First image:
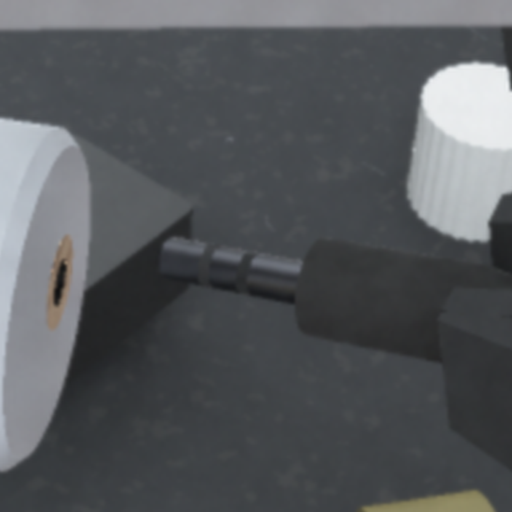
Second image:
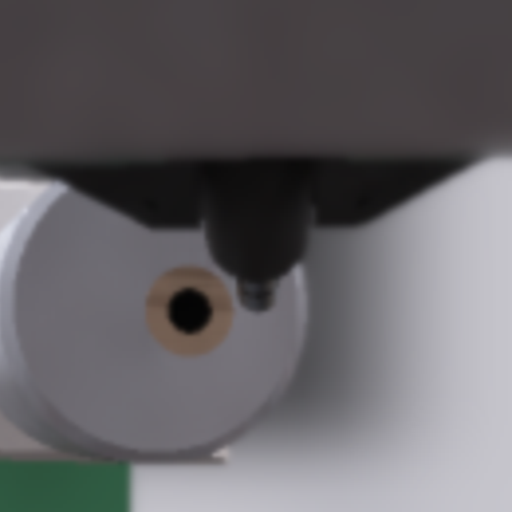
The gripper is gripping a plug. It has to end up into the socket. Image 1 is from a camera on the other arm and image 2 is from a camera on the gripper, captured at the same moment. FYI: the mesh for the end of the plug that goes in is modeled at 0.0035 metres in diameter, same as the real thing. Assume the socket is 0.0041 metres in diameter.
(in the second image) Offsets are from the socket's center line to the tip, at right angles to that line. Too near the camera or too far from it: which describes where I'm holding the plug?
Too far from it.

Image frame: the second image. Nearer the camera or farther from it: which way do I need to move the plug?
Nearer the camera.

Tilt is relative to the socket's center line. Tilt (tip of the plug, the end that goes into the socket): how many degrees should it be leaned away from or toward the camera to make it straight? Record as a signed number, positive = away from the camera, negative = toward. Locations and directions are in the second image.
-12.1°

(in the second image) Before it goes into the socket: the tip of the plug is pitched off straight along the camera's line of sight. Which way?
Away from the lens

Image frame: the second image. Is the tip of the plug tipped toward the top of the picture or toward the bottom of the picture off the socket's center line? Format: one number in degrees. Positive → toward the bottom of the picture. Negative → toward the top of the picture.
18.3

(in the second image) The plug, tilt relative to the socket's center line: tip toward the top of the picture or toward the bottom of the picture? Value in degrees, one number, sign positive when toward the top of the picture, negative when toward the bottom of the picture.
-18.3
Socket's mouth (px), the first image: [59, 282]
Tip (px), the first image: [164, 257]
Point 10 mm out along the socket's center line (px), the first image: [178, 302]
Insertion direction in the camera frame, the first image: [-0.96, -0.14, 0.23]
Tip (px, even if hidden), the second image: [258, 294]
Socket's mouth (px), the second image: [189, 311]
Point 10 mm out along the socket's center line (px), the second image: [219, 302]
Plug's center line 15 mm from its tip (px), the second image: [257, 229]
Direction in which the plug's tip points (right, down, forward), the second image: [0.01, 0.35, 0.93]
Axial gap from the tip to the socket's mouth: 8.0 mm
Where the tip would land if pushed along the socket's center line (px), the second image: [232, 301]
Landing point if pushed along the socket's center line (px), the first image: [71, 242]

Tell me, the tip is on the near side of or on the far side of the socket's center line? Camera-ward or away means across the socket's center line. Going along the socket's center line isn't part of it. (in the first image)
Far side

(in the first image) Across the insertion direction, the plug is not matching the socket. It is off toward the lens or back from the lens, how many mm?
Back from the lens, 2.0 mm.
